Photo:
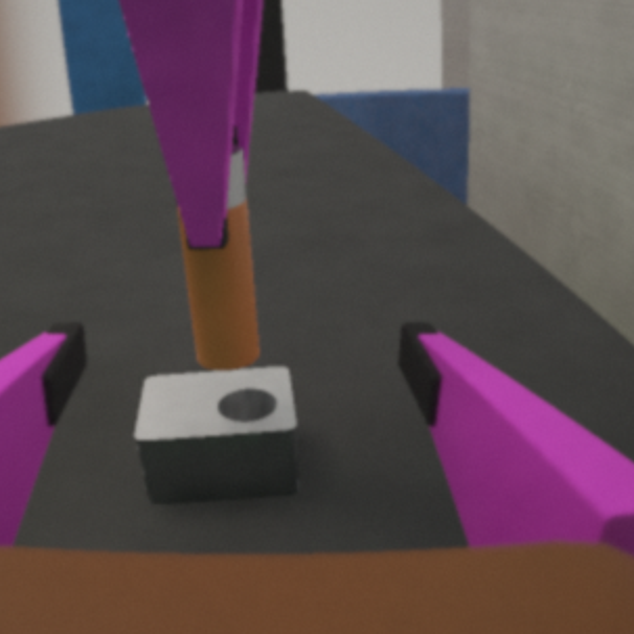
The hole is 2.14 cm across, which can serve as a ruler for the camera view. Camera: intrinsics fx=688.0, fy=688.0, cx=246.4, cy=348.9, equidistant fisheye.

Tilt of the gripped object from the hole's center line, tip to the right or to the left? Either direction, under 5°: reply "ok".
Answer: ok
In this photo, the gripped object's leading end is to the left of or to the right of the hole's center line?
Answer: left
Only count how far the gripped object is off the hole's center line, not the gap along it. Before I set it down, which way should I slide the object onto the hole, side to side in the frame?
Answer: Right
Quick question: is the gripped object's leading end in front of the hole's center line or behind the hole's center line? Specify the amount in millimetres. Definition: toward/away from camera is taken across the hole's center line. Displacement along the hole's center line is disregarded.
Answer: 1.5 mm in front
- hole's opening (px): (247, 404)
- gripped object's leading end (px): (228, 355)
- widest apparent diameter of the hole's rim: 60 px
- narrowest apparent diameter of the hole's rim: 33 px
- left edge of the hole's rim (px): (217, 407)
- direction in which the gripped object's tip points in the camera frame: [0.08, 0.86, 0.51]
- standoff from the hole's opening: 21.6 mm
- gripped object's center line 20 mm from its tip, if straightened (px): (222, 301)
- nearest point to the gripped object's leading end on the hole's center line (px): (242, 351)
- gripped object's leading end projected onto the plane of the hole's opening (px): (233, 408)
